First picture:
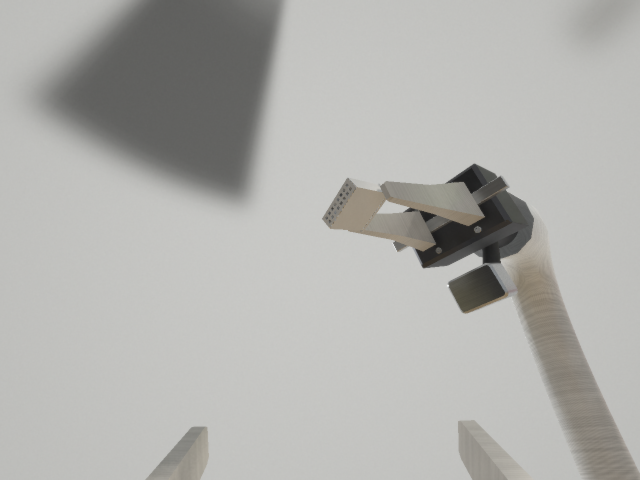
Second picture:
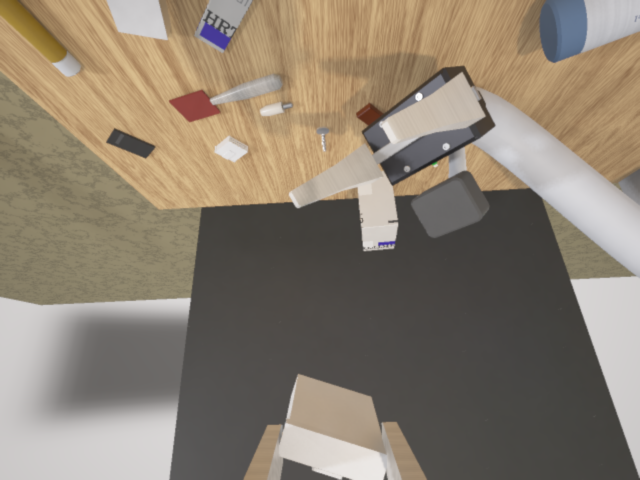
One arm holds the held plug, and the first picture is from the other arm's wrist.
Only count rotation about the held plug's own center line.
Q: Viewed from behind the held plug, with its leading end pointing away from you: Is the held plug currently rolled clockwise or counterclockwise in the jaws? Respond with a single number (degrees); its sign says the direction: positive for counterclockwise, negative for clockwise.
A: -19
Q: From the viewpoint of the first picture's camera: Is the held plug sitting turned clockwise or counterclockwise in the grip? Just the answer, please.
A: counterclockwise
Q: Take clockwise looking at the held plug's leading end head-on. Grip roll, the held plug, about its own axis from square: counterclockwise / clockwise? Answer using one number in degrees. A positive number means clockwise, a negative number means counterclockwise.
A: -19
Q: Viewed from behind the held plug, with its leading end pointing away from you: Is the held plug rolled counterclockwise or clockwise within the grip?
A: clockwise
